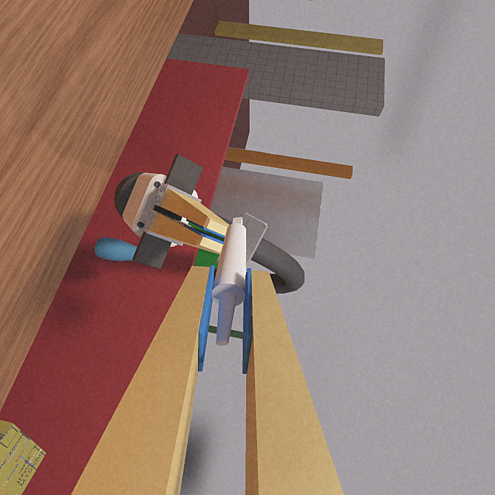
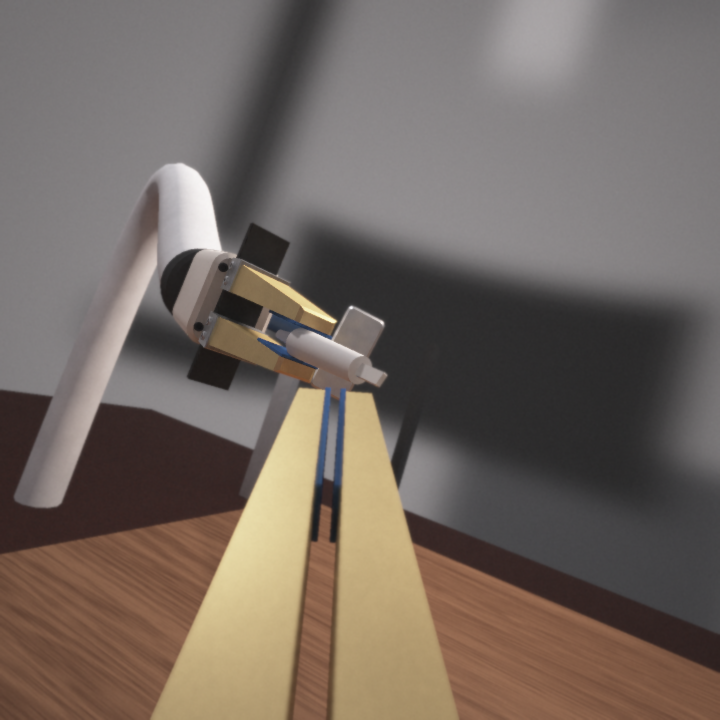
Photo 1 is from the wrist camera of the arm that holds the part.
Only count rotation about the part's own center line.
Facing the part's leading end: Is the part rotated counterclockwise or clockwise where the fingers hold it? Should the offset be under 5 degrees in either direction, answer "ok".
Clockwise
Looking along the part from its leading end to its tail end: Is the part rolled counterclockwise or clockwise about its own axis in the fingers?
Clockwise
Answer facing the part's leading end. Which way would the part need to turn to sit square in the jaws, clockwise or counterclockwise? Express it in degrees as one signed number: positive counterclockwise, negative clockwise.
16.3
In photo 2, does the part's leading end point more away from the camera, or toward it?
Toward
